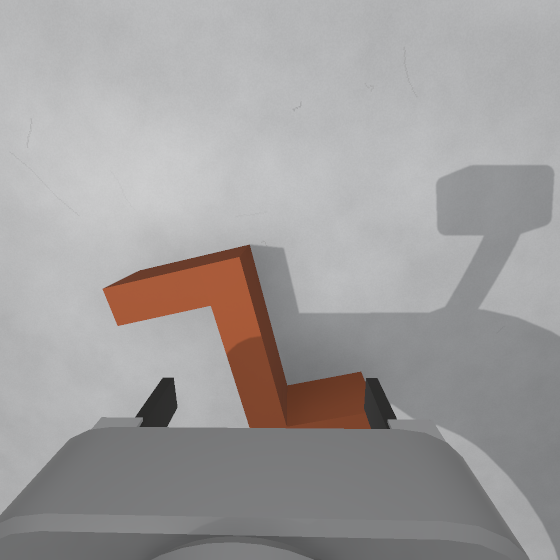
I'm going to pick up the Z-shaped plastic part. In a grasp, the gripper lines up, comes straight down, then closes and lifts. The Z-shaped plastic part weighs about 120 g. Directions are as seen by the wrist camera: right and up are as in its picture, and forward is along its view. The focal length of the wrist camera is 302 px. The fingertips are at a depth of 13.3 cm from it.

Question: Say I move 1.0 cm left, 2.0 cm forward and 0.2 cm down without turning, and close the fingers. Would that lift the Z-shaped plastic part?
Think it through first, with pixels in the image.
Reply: Open fingertips: [170, 380] and [333, 381]
Their height above the table: 2.9 cm
Way in: clear.
The fingers overlap it by 0.5 cm from their tips.
Width at the pads: 2.1 cm
Once gripped, the pads press on it head-on.
Weight: about 120 g
Center of mass: [254, 351], 1.0 cm horizontally from the middle of where it's gripped
The pads can hold that.
Answer: Yes

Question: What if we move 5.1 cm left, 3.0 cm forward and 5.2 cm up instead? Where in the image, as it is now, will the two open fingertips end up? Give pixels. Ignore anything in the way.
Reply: [102, 274] and [253, 273]

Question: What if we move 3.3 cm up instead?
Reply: [176, 317] and [364, 316]

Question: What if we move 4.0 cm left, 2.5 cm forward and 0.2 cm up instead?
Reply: [117, 370] and [274, 370]

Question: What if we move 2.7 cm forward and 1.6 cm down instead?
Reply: [194, 402] and [350, 403]
